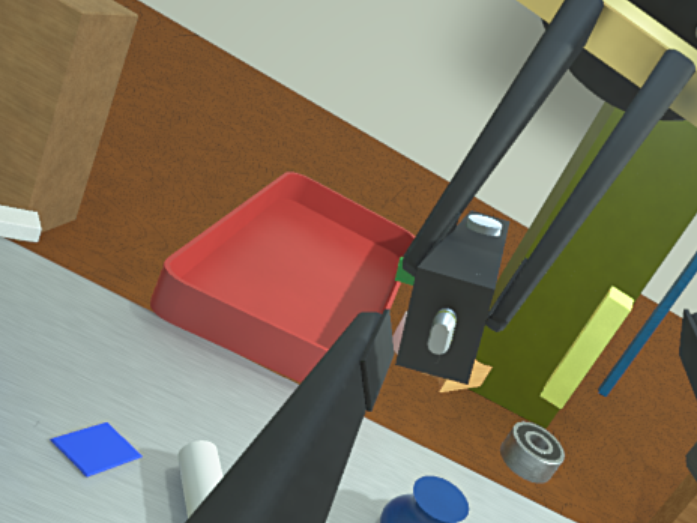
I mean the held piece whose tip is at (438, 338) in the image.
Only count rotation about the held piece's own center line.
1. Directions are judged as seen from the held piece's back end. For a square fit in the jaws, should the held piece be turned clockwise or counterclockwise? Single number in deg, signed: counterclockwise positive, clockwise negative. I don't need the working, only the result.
16.5
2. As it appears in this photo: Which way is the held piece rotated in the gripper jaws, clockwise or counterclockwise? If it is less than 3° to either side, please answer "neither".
counterclockwise
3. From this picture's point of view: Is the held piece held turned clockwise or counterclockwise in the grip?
counterclockwise
